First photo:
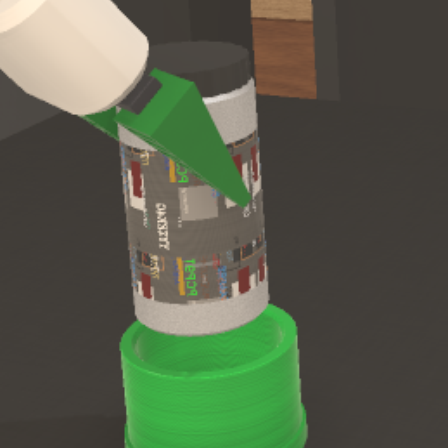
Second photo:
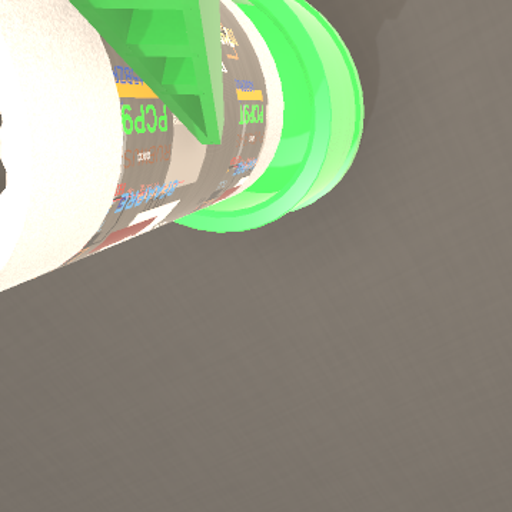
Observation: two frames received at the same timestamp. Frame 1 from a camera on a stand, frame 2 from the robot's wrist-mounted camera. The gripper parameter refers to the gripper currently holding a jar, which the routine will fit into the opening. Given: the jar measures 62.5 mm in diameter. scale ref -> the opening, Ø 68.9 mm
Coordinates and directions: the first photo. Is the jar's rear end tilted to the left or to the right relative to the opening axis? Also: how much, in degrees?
0°
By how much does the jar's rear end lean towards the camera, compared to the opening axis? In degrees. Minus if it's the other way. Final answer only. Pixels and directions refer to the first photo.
0
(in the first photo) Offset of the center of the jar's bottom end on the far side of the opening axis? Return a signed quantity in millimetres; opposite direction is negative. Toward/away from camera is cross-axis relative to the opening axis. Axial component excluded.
-1.3
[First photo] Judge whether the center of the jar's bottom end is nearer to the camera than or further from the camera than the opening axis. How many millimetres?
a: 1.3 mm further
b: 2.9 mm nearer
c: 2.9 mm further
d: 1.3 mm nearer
d
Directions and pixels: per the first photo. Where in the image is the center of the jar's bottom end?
(202, 307)
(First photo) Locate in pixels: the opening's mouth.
(208, 334)
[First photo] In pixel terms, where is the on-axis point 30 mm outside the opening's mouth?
(204, 275)
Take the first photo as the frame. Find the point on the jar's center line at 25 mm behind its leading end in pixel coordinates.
(198, 257)
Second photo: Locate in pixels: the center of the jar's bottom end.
(179, 95)
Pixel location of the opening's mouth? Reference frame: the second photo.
(202, 104)
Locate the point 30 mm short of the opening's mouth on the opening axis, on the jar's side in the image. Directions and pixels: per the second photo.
(154, 104)
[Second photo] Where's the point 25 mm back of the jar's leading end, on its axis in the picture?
(133, 94)
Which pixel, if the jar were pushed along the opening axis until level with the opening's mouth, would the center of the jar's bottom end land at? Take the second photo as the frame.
(200, 96)
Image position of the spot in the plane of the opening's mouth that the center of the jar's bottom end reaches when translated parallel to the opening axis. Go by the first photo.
(204, 336)
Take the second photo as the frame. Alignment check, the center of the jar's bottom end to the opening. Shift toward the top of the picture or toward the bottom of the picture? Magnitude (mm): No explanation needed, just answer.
2.4 mm down
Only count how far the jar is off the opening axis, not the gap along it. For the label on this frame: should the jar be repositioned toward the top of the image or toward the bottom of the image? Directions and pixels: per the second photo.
Bottom
